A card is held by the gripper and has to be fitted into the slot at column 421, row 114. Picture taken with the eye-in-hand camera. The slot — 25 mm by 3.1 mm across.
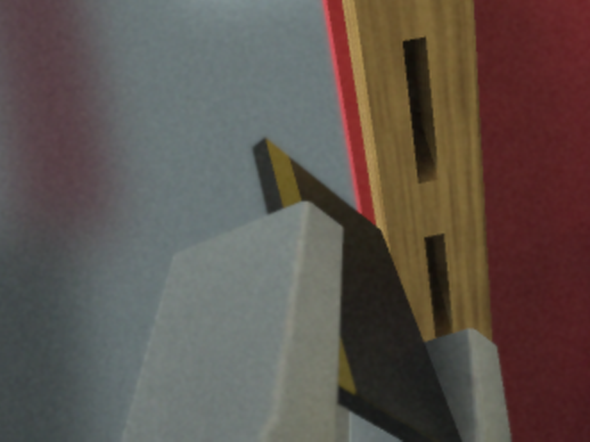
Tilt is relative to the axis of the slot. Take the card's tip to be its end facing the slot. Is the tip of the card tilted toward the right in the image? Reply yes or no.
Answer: no

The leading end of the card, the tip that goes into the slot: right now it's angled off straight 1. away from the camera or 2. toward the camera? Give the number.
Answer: 2

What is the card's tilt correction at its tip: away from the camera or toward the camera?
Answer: The tip needs 2° away from the camera.

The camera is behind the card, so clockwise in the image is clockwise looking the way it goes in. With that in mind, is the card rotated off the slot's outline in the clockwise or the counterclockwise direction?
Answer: It's rotated off in the counterclockwise direction.

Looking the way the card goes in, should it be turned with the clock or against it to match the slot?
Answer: With it

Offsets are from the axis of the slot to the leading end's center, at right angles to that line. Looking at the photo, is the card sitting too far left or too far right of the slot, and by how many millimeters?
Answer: Too far left, 15.1 mm
